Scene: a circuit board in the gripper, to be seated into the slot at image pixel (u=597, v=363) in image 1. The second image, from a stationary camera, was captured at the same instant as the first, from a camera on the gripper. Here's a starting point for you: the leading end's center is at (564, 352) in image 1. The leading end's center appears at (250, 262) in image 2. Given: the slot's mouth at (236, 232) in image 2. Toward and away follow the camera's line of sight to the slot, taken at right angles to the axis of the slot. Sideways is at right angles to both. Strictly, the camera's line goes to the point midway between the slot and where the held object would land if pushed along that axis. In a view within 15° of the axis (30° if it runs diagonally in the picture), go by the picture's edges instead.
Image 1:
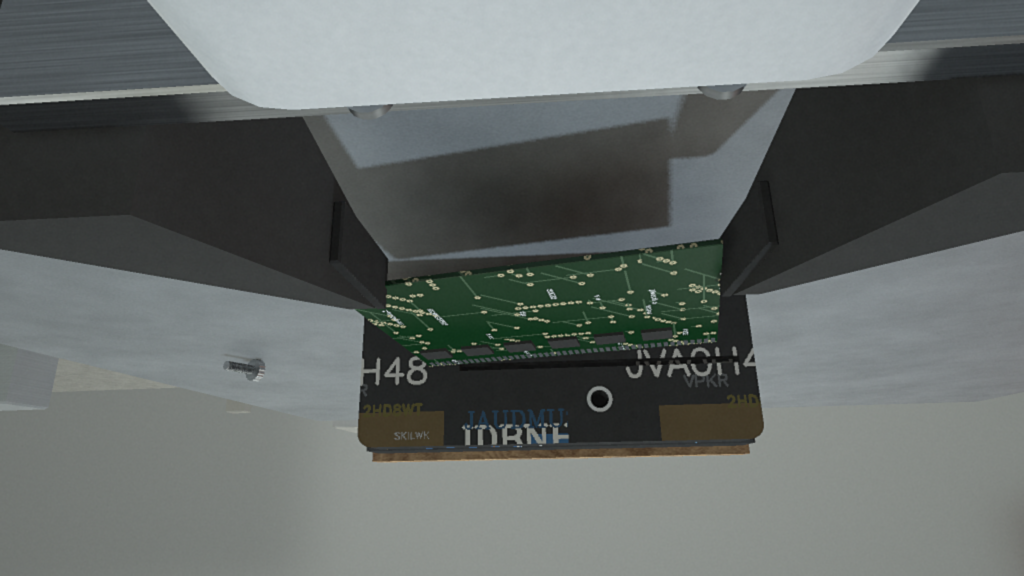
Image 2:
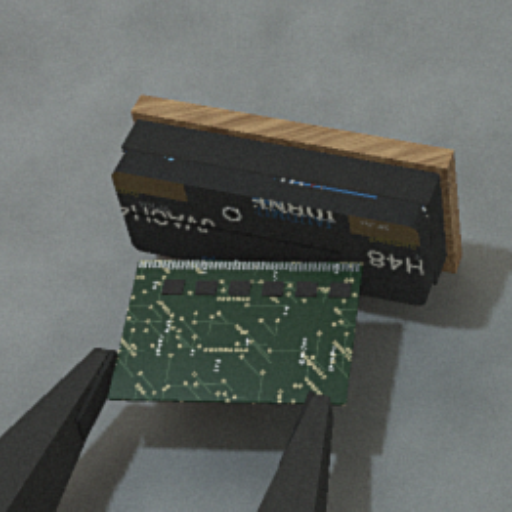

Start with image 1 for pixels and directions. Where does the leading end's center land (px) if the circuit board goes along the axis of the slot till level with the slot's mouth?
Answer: (564, 360)
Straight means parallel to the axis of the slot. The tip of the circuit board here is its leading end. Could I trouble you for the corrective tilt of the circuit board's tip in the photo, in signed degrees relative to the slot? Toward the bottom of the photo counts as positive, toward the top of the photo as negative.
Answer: -7°
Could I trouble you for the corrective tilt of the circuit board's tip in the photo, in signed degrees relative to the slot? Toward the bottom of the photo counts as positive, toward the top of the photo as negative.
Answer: -7°
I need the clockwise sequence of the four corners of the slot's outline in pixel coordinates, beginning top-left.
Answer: (464, 363), (734, 355), (735, 362), (463, 370)
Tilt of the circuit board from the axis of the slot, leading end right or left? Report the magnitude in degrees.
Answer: 12 degrees right
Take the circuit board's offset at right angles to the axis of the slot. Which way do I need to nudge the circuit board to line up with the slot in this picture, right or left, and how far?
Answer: Right, 11.3 mm
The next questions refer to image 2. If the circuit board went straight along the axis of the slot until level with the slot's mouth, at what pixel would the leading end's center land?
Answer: (261, 239)
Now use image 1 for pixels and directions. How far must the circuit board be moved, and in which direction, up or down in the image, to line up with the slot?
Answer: 1.2 mm down
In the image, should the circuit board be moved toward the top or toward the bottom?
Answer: Bottom
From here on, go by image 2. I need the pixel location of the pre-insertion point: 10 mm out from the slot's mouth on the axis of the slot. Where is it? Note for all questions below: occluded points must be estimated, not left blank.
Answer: (227, 250)
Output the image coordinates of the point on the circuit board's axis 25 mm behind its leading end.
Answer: (241, 314)
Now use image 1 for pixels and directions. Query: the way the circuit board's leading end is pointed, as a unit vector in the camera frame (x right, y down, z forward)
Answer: [0.27, 0.41, 0.87]
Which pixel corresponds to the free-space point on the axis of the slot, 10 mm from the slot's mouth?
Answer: (599, 357)
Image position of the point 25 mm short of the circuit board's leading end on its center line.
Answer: (548, 325)
